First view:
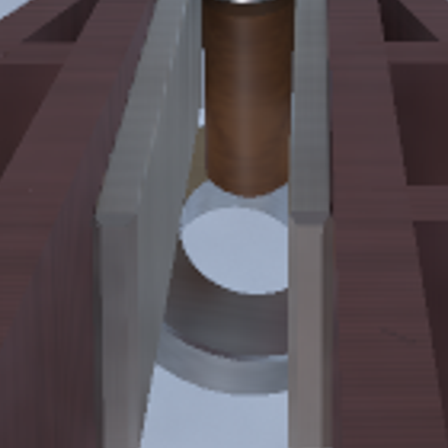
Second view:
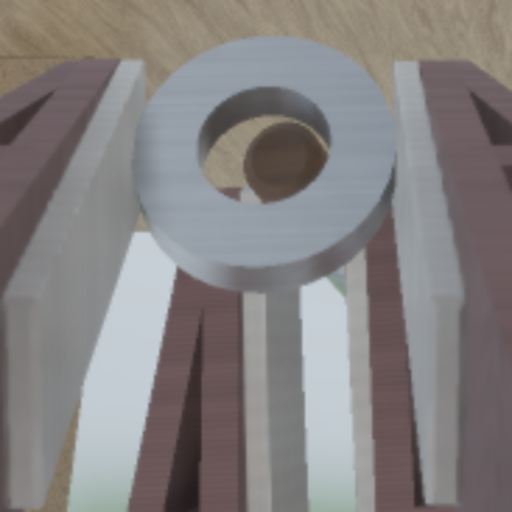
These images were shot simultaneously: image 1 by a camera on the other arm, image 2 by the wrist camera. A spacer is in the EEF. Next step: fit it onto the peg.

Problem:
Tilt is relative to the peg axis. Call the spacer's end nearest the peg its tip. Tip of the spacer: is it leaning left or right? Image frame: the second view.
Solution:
Left.
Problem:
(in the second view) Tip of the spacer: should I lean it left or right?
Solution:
Right.
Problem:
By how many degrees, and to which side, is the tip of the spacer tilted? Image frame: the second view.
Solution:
11.1° to the left
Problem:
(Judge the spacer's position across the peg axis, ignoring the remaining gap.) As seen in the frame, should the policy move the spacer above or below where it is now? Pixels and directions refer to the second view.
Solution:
Above
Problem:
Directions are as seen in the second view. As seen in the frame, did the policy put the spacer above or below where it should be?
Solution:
Below
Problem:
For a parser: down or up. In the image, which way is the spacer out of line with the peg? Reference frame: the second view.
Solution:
down
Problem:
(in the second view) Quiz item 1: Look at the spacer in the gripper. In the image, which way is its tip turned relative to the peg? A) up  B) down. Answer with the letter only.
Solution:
B
